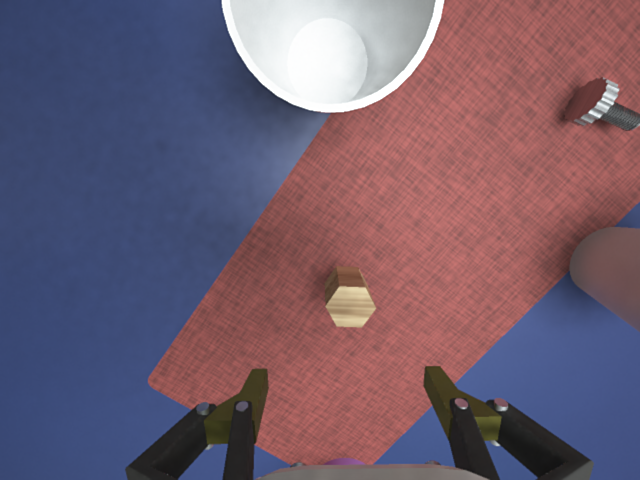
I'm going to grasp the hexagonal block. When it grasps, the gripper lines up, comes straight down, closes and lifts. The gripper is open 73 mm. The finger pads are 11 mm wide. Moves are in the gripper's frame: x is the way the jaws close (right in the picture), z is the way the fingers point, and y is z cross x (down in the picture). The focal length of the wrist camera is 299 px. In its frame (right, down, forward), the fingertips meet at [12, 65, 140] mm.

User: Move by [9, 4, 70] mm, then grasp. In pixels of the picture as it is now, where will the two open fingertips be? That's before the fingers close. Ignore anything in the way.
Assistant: [298, 312] and [403, 310]

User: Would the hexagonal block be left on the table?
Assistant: Yes.
